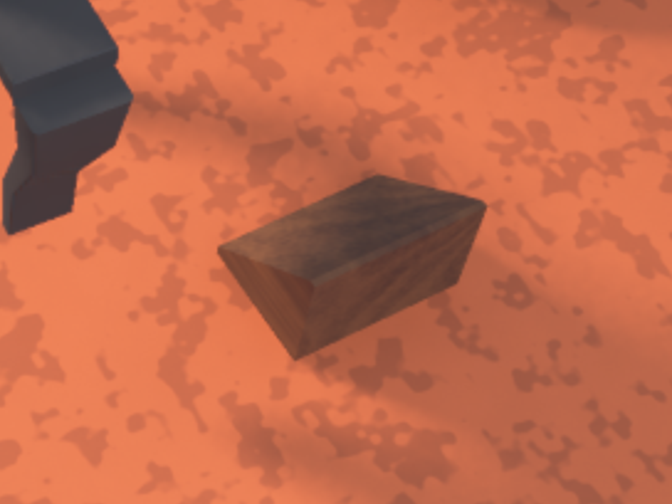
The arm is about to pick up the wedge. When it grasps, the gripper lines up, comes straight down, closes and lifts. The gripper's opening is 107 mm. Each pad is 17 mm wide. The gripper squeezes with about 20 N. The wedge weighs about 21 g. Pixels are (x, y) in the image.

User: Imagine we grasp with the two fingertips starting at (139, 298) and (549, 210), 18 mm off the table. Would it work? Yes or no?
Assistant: Yes
